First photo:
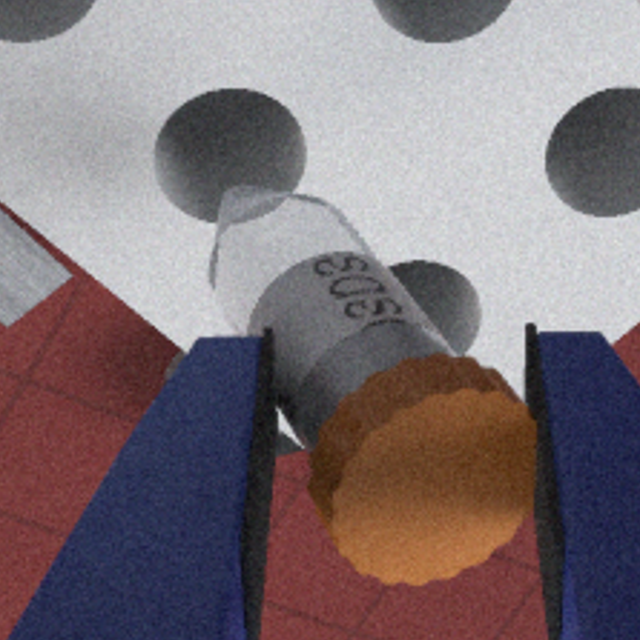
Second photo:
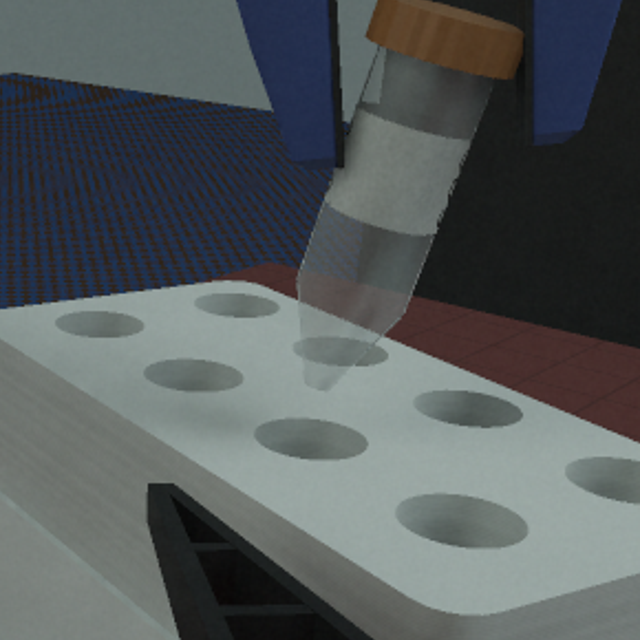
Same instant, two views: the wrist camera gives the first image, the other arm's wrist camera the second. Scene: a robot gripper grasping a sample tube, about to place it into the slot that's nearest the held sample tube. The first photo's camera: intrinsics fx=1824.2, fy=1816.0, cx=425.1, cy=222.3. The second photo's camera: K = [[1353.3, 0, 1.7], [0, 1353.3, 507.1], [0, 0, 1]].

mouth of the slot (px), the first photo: (230, 157)
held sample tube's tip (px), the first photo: (239, 201)
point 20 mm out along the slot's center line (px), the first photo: (247, 237)
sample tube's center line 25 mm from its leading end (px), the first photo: (312, 305)
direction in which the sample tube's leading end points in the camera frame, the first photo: [-0.40, -0.46, 0.80]
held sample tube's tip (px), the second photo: (317, 385)
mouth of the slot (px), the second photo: (310, 438)
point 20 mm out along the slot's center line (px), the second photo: (324, 323)
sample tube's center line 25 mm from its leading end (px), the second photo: (370, 240)
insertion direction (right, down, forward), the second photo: [-0.02, 0.91, 0.42]
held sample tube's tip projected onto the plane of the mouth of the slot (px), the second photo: (310, 440)
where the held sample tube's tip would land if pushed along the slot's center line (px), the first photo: (231, 163)
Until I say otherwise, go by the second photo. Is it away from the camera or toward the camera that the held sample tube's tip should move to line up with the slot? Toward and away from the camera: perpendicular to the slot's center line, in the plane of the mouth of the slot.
away
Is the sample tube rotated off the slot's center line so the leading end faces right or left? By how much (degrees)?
12° left
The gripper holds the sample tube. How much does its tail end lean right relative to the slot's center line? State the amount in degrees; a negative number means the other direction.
+12
